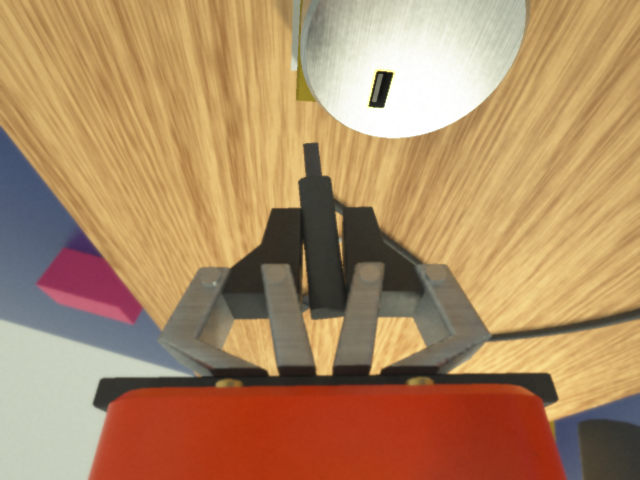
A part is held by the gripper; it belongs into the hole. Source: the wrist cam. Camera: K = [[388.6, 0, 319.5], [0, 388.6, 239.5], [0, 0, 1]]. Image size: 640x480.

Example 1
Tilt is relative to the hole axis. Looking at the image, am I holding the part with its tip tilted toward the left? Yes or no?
Yes
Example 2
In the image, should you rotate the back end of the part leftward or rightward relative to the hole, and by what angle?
Leftward, 4°
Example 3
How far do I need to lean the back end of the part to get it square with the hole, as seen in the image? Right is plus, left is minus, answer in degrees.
-4°
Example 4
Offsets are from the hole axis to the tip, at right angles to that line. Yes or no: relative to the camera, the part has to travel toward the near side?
Yes
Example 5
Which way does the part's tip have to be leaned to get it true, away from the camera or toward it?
Away
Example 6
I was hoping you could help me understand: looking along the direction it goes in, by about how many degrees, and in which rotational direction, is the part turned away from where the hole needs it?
6° counterclockwise
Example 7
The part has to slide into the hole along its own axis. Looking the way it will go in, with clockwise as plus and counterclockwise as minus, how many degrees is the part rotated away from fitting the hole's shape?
-6°
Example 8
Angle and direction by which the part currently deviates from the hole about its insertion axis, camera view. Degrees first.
6° counterclockwise
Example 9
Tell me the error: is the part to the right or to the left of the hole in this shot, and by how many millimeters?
To the left, 22.3 millimeters
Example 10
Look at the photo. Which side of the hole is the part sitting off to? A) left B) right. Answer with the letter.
A
